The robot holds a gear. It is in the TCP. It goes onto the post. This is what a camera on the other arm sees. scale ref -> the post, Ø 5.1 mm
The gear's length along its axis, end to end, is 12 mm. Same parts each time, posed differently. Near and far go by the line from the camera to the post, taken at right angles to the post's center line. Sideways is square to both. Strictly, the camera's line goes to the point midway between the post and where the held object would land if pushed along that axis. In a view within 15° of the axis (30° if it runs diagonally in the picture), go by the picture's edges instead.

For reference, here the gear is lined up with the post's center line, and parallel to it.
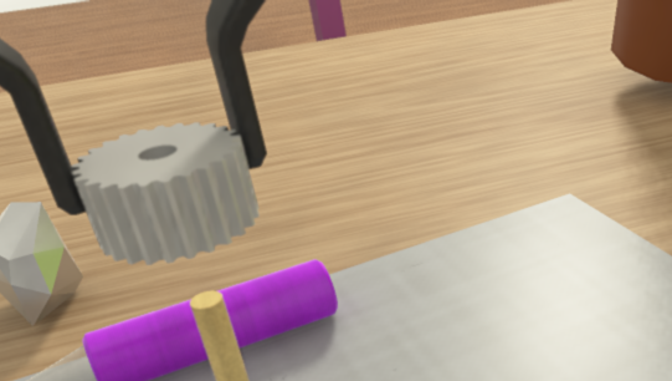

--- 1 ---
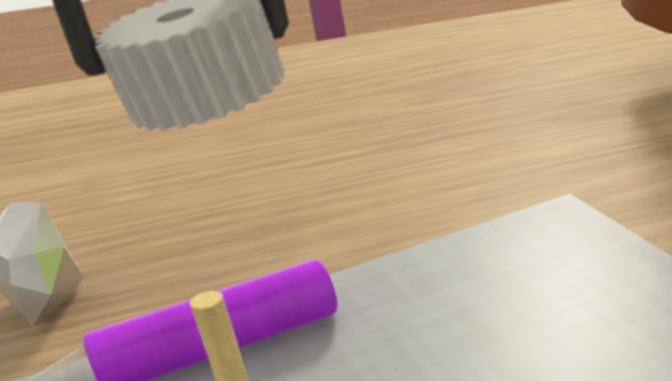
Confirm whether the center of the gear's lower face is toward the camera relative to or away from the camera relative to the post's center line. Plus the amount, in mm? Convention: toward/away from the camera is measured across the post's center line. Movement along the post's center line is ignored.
5 mm away

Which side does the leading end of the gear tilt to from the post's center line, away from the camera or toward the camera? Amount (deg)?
1° away
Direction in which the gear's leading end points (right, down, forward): [0.19, 0.78, 0.60]

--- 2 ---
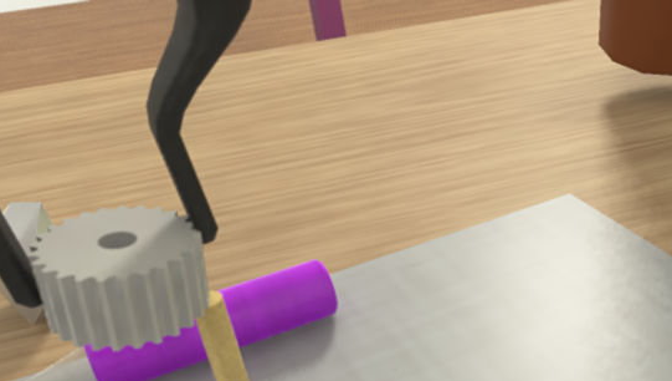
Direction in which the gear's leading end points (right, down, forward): [-0.08, 0.84, 0.54]

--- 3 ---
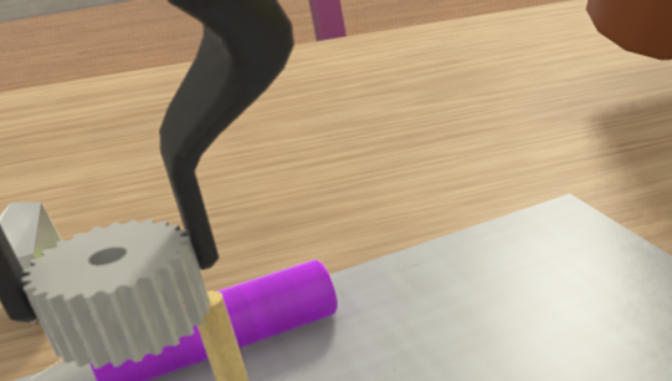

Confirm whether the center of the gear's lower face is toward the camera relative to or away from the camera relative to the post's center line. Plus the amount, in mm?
0 mm

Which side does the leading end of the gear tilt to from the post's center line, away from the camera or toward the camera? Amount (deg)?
0°
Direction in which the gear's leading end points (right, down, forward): [0.07, 0.83, 0.55]

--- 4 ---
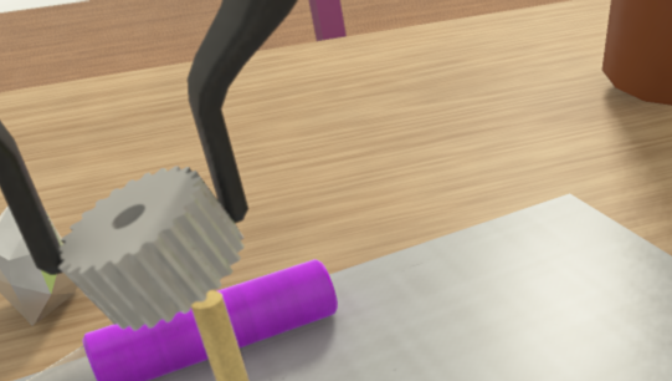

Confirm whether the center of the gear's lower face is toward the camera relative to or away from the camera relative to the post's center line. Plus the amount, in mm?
1 mm toward

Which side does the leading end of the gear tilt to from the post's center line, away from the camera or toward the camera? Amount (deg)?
2° away
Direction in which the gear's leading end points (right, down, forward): [0.32, 0.68, 0.65]
